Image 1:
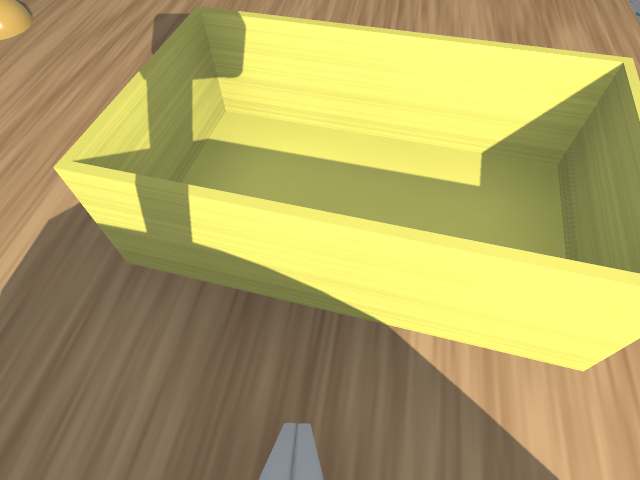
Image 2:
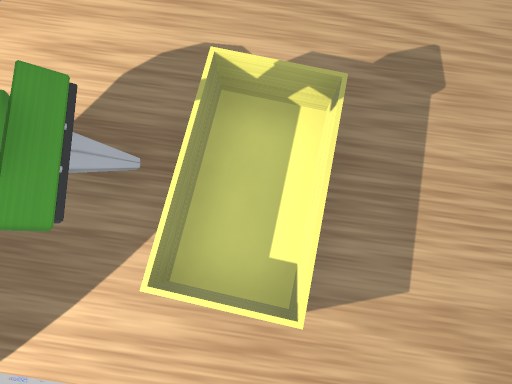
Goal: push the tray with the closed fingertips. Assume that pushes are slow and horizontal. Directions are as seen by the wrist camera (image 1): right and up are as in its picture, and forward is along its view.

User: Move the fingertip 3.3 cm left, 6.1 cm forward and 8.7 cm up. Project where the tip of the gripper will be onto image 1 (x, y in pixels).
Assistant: (234, 189)

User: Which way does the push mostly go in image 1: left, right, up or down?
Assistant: up

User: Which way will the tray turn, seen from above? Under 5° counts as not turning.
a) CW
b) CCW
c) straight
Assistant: a

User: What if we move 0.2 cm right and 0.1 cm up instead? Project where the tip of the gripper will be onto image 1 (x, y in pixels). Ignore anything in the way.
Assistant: (302, 430)

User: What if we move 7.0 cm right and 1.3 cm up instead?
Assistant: (514, 393)

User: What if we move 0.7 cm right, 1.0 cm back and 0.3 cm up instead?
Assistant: (317, 438)

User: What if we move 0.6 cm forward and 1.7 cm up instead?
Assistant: (298, 374)
